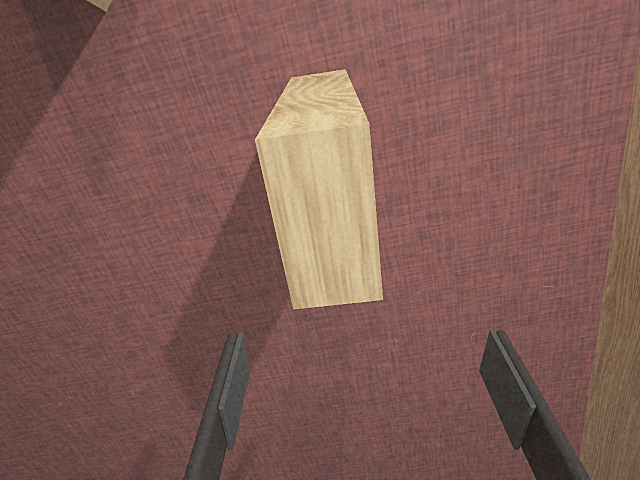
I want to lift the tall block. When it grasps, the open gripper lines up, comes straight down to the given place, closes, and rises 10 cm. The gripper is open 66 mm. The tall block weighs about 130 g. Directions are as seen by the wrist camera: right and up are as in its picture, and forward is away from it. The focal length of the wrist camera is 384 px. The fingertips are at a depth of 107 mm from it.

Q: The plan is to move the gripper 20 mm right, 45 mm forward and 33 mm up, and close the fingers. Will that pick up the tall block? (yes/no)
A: no

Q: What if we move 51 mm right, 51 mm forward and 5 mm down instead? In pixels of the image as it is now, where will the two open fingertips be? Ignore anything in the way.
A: (393, 328) and (555, 326)
